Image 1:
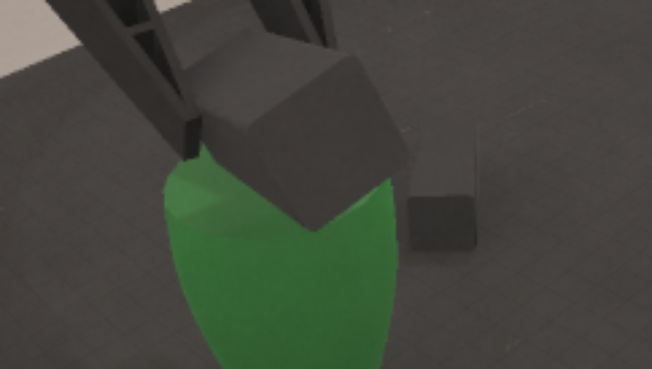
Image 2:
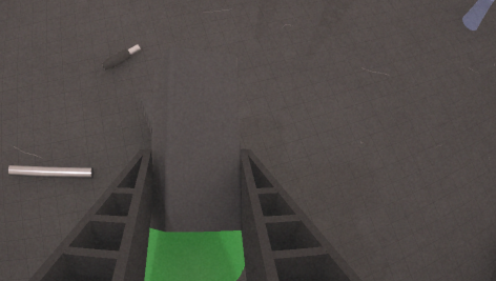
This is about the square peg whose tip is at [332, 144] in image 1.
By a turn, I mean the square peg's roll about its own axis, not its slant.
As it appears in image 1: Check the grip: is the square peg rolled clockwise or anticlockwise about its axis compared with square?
Anticlockwise

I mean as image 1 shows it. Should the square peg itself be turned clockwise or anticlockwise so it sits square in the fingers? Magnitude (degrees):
18° clockwise
